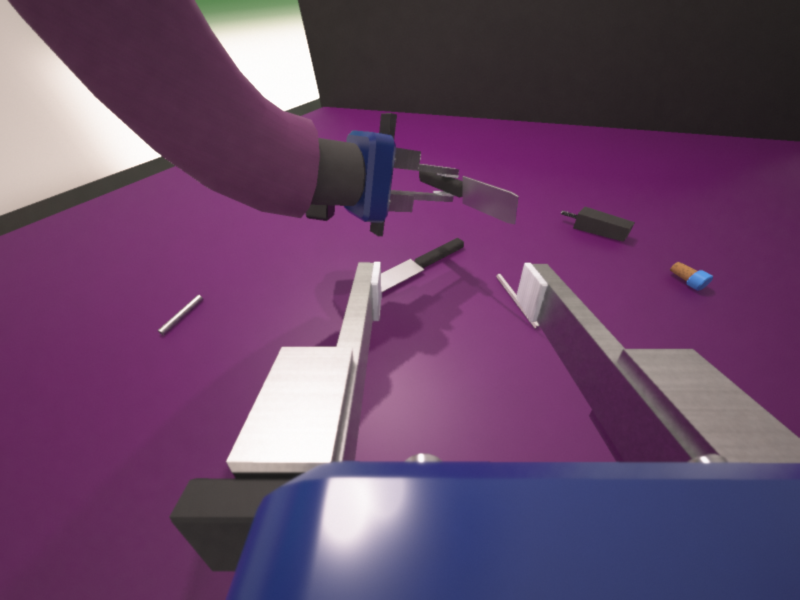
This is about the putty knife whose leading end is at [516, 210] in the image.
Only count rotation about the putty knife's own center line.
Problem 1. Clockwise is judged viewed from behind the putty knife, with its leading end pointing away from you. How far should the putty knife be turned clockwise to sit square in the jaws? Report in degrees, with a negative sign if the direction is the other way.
-20.1

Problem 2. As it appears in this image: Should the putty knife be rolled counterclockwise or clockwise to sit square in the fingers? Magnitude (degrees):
clockwise, 20.1°

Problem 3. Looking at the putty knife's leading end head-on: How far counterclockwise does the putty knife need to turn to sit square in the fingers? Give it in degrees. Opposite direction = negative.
-20.1
